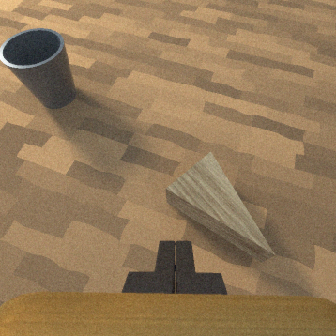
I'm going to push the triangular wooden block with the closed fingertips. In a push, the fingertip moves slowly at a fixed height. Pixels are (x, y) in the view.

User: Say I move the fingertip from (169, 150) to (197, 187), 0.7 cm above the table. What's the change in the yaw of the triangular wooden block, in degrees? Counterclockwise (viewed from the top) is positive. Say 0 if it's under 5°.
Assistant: 0
